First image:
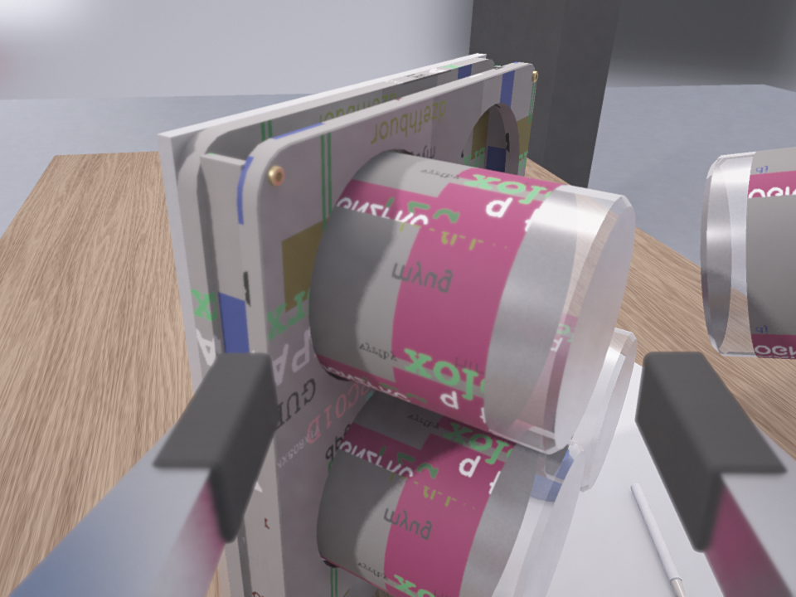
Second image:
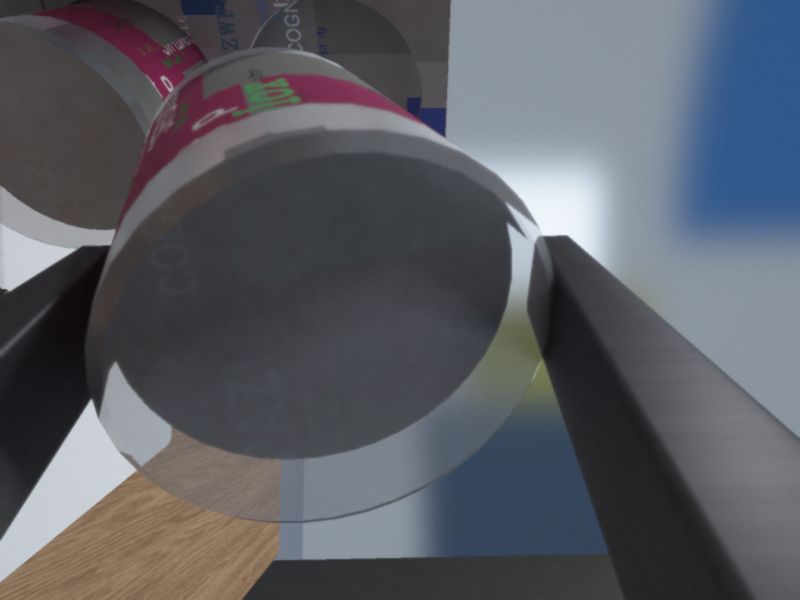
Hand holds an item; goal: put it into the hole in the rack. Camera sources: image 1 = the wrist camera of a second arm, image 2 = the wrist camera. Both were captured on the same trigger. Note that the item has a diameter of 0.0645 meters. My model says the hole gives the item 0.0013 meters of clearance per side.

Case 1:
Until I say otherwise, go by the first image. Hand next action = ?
Tilt the item's tail end 16° down in the image and 8° farther from the camera, pivoting on its leading end. Move the item 4 mm up in the image and 5 mm closer to the camera. Then slide it straight in.
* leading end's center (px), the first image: [717, 256]
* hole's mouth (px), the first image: [485, 195]
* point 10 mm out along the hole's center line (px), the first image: [510, 201]
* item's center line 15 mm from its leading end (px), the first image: [770, 254]
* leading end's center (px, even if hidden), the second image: [282, 185]
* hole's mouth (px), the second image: [333, 96]
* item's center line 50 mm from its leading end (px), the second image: [317, 275]
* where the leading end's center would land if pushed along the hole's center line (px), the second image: [320, 105]
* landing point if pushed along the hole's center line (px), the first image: [487, 207]
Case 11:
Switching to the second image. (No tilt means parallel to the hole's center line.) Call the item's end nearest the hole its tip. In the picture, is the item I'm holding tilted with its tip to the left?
Yes
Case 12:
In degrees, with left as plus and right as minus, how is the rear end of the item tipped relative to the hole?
-17°
